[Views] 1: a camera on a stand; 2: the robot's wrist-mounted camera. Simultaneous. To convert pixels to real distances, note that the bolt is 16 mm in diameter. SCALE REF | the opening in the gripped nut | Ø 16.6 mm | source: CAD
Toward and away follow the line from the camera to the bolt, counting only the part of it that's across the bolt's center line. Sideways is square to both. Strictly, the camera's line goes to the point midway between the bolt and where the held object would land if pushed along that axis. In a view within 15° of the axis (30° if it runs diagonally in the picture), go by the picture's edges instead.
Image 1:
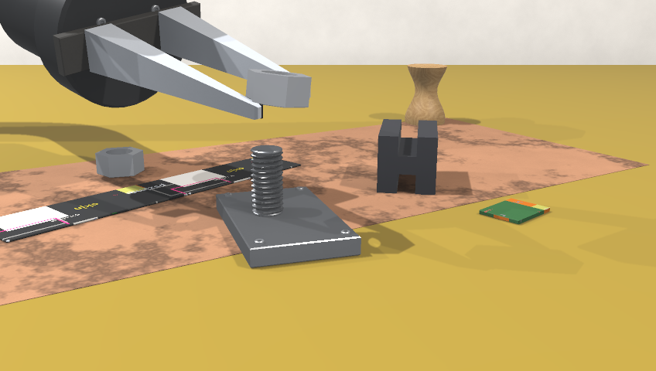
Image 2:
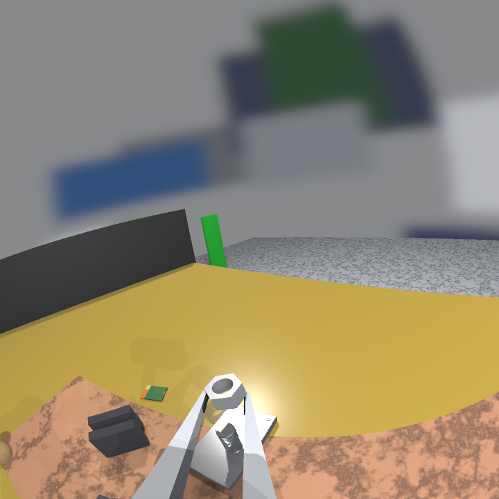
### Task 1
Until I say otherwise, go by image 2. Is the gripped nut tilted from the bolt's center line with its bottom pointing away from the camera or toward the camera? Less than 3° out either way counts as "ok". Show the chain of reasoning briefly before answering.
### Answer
If it were straight, the gripped nut would be seen about 42° from end-on
It's seen about 47° from end-on
Its rear end leans 47 - 42 = 5° away from the camera, so its bottom points toward the camera
So: Toward
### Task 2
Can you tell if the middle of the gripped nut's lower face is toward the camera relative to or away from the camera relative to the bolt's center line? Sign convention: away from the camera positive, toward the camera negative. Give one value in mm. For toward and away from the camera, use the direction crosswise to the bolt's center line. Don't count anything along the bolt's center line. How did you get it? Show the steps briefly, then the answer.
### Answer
Image 2: bottom at (228, 397), bolt at (225, 429)
Image 1: bottom at (276, 103), bolt at (266, 148)
Let g be the gap along the axis, d the offset away from image 2's camera, and s the offset to the right in image 2
s ≈ 12.7 mm
In image 2 it looks 22.6 mm out along the axis: 0.57 g + 0.82 d - 0.05 s = 22.6
In image 1 it looks 20.3 mm out along the axis: 0.97 g - 0.1 d - 0.2 s = 20.3
Solving: g = 24.7 mm, d = 11.2 mm
So: 11.2
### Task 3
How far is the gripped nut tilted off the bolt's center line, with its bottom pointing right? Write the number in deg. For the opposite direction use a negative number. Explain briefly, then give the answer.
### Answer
Bottom at (228, 397)
10 mm back along its center line: (224, 389)
If it were straight, that would be at (225, 389)
The difference has a component of 1.2 px left
At about 1.34 px/mm, that's 1.2 / 1.34 = 0.9 mm
Its rear end leans asin(0.9 / 10) = 5° that way, so its bottom points right
So: 5
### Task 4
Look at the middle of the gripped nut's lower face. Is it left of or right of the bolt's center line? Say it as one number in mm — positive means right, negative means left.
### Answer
12.7
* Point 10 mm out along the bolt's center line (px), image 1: (266, 128)
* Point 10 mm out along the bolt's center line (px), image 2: (221, 423)
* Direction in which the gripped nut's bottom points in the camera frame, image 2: [0.28, 0.95, 0.16]
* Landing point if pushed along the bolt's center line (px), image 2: (235, 414)
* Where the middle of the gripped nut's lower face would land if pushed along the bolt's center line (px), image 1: (277, 156)
